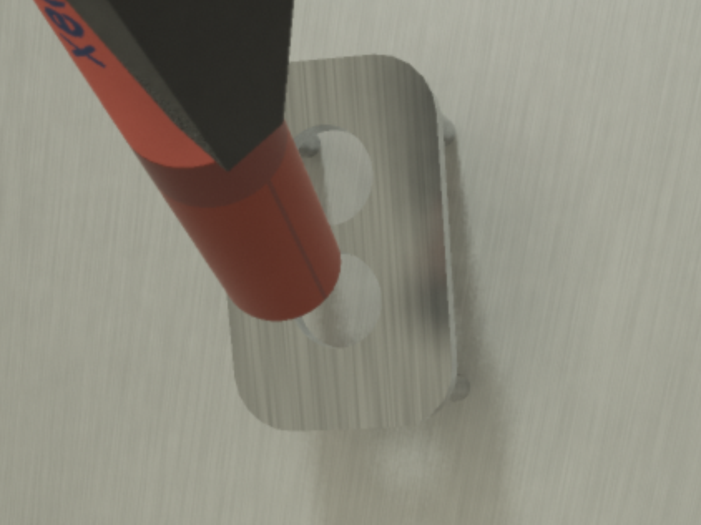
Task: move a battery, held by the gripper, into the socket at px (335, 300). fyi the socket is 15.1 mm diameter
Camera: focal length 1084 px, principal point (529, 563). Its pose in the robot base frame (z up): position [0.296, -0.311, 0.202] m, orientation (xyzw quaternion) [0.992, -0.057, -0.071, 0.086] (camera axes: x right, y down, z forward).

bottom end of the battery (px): (282, 268)
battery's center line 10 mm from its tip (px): (257, 221)
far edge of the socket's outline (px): (290, 290)
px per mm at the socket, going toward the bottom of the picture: 6.4

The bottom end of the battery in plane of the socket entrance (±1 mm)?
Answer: no
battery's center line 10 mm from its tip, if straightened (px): (250, 260)
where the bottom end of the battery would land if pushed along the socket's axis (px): (380, 292)

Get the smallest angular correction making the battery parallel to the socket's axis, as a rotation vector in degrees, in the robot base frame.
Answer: [24, -7, 0]

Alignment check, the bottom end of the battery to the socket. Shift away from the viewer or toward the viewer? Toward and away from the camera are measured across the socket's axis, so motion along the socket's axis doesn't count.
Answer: away

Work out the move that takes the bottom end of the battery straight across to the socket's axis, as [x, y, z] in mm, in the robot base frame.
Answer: [-7.4, -0.2, 0.0]

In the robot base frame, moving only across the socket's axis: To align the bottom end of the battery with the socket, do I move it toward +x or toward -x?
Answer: -x

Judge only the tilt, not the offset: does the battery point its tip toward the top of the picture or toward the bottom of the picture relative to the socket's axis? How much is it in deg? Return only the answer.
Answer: down, 25°

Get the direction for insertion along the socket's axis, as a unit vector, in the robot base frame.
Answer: [0.00, 0.00, -1.00]
